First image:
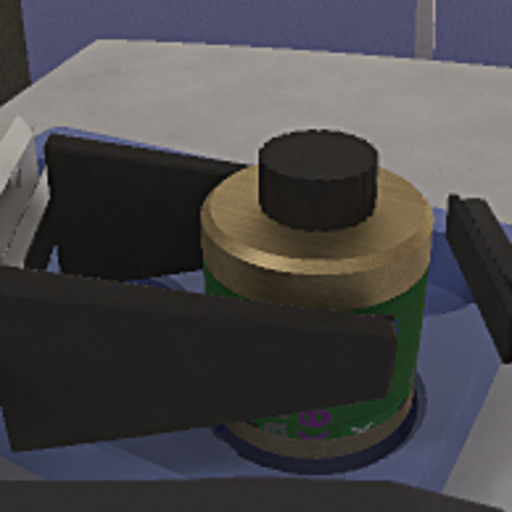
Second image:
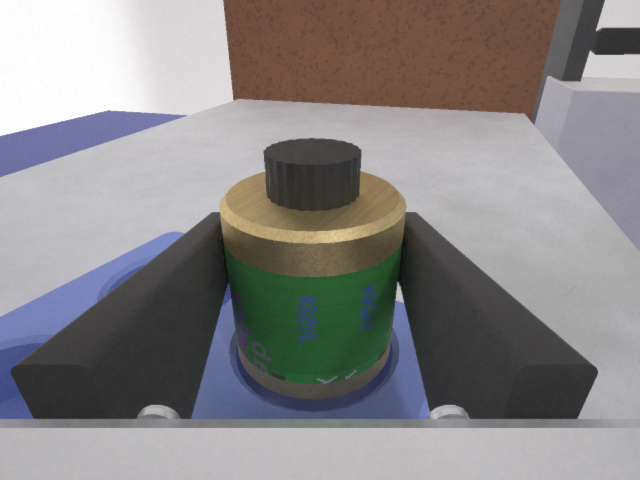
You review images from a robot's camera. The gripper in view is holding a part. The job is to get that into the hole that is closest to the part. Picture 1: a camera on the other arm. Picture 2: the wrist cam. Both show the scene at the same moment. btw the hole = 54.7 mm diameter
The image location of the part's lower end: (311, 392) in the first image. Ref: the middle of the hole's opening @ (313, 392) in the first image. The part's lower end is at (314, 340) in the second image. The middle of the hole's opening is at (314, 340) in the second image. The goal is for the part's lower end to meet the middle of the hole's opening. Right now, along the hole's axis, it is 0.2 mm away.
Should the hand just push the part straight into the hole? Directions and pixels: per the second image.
Yes. It's lined up and straight, so guide it straight in.
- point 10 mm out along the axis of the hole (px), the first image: (314, 362)
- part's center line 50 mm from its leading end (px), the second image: (313, 209)
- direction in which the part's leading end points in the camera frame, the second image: [0.00, 0.88, 0.48]
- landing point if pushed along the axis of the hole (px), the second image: (314, 341)
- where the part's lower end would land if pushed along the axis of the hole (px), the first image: (311, 392)
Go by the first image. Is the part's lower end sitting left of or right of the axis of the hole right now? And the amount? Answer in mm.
left, 0.6 mm
